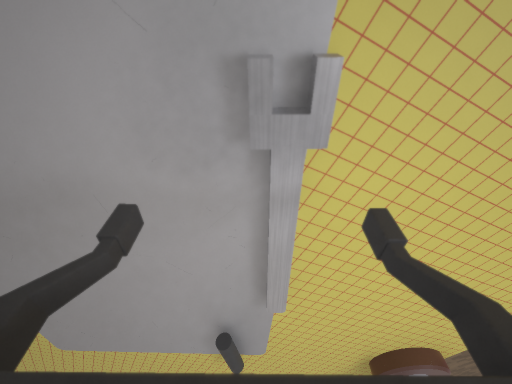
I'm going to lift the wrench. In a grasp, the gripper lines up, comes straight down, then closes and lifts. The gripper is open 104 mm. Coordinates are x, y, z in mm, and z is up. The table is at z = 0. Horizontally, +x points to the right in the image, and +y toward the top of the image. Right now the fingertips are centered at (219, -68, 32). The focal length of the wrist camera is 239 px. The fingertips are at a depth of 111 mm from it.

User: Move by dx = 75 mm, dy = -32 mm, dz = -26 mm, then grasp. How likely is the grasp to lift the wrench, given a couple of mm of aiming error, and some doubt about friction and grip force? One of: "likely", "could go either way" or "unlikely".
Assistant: unlikely

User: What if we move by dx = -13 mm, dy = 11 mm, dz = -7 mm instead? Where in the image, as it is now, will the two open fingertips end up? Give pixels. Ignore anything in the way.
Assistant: (112, 185) and (338, 189)

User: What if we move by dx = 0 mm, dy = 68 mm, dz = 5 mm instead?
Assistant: (60, 42) and (439, 51)

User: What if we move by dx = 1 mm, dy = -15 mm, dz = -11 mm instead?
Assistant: (159, 221) and (351, 224)
